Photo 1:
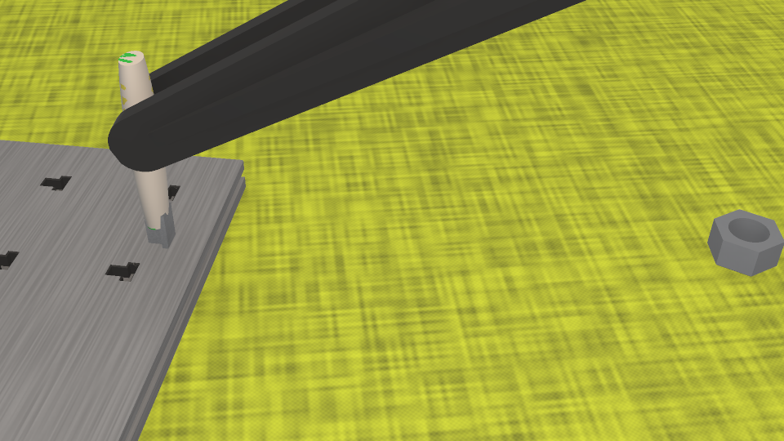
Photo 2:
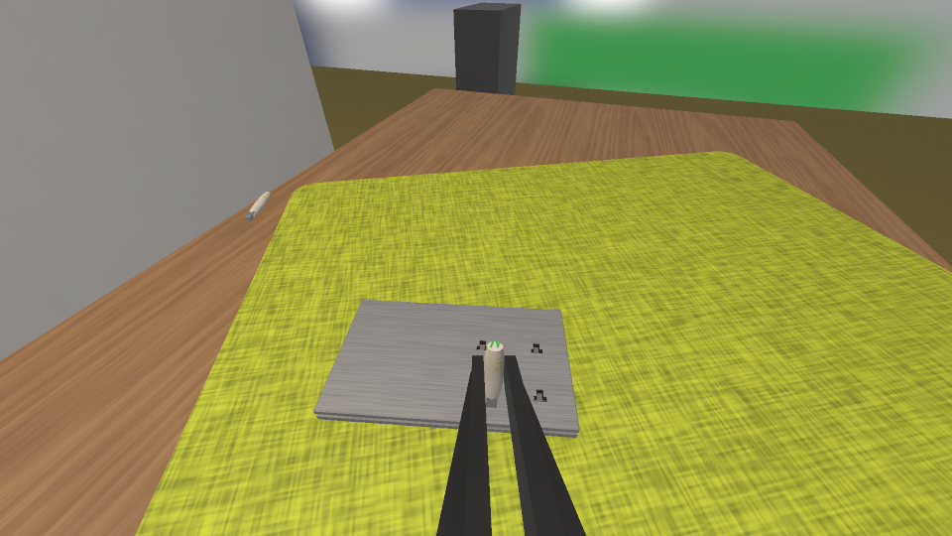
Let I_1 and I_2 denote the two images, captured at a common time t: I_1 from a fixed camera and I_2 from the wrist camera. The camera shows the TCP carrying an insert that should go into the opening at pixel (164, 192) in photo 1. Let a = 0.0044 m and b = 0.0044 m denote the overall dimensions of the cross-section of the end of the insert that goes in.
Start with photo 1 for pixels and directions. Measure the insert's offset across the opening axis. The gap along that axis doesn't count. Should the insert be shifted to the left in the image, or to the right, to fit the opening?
It should be shifted to the right.
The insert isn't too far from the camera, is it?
No, it isn't.
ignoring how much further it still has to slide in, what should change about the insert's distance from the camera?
make it farther
